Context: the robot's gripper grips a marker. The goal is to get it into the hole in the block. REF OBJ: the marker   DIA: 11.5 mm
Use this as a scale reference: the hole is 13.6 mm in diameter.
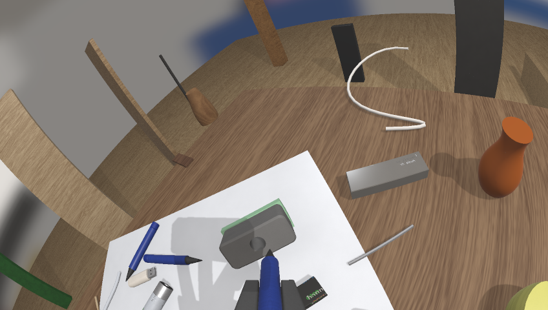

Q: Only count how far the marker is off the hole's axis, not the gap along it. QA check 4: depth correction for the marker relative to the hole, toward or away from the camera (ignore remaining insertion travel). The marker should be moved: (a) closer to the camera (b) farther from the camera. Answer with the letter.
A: b
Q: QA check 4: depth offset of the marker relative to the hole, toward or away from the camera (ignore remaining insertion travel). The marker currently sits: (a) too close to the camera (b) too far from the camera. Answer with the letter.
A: a
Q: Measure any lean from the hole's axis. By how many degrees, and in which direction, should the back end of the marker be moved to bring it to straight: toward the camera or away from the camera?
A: 3°, away from the camera
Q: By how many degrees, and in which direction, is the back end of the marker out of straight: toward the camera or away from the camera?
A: 3°, toward the camera
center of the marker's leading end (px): (269, 249)
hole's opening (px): (257, 243)
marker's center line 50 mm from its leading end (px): (270, 287)
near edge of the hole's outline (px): (257, 236)
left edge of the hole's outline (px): (249, 244)
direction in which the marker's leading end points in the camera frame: [-0.02, -0.03, 1.00]
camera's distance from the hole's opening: 19.8 cm
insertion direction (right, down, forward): [-0.06, -0.08, 0.99]
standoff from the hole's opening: 24.3 mm
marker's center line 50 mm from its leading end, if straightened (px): (274, 291)
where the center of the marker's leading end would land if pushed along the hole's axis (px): (268, 236)
